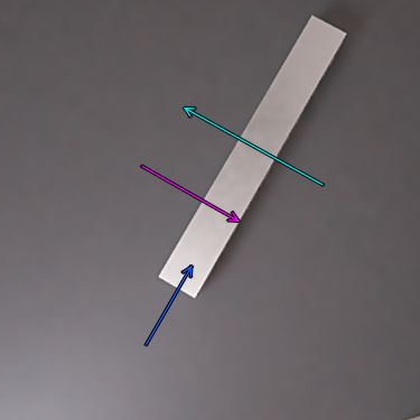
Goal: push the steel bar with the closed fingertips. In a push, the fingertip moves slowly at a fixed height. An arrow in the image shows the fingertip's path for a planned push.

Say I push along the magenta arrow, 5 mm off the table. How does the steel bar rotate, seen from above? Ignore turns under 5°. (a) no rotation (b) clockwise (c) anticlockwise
c
